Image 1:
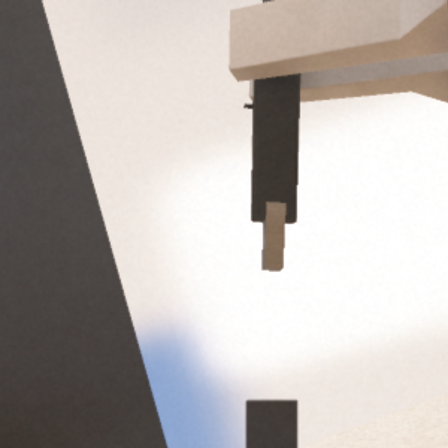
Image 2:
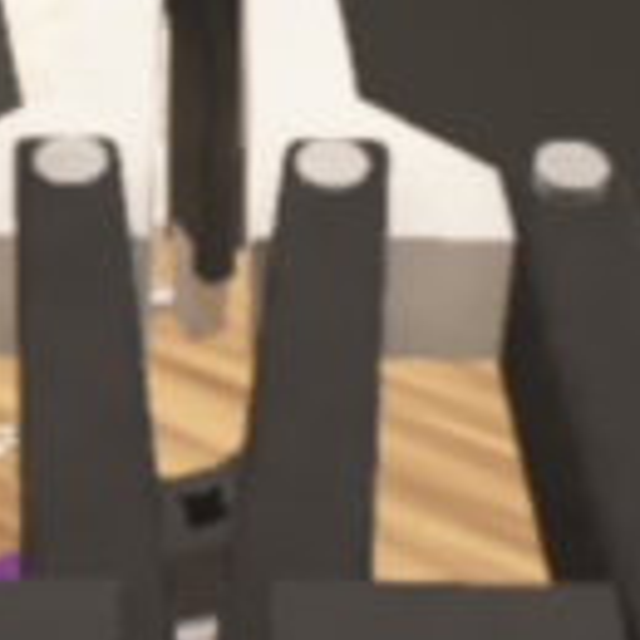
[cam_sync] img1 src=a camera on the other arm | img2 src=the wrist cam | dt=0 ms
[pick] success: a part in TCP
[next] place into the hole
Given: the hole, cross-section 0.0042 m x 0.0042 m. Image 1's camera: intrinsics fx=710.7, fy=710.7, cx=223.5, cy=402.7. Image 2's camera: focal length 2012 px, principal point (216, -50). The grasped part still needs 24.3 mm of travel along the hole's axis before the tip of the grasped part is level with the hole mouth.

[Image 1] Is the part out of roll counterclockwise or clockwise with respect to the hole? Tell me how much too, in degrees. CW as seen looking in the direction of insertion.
Can't tell exactly from this view: probably between 7.0° clockwise and 24.0° counterclockwise. I'd look again from closer, or from another side.

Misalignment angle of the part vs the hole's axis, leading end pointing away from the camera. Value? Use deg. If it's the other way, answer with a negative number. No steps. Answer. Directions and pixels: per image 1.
-1.9

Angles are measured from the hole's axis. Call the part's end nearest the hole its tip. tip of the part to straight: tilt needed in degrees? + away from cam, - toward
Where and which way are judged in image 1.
+1.9°

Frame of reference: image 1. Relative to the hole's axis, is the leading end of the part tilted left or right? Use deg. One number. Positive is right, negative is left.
-1.2

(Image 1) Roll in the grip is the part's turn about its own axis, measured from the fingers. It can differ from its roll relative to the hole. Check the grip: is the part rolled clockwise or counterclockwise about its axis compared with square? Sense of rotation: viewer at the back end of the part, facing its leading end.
counterclockwise
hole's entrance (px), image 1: (271, 399)
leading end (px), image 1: (272, 269)
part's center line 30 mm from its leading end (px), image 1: (276, 108)
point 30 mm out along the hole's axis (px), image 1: (272, 238)
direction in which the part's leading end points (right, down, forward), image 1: [-0.02, 1.00, 0.01]
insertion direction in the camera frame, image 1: [0.00, 1.00, 0.04]
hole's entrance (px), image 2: (205, 507)
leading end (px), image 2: (199, 325)
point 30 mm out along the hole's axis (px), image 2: (196, 277)
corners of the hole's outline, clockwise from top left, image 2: (179, 496), (220, 486), (232, 518), (190, 528)
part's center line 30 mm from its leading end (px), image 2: (202, 61)
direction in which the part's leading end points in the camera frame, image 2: [-0.01, 0.83, 0.56]
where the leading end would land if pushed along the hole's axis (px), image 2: (206, 507)
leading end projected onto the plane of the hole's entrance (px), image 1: (272, 399)
